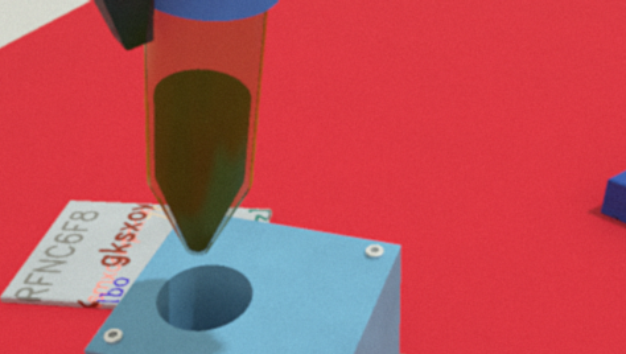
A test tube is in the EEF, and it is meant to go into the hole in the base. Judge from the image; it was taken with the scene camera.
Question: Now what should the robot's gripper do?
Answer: Swing the test tube's back end 10° to the left and 5° further from the camera, pivoting on its tip. Shift the test tube 0.6 mm to the left and 0.9 mm nearer to the camera. Then slide it straight in.
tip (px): (197, 247)
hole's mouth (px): (204, 296)
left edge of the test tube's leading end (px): (185, 248)
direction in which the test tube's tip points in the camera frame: [-0.08, 0.68, 0.73]

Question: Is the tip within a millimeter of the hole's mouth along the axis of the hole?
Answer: no
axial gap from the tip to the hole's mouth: 15.2 mm
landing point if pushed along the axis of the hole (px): (206, 293)
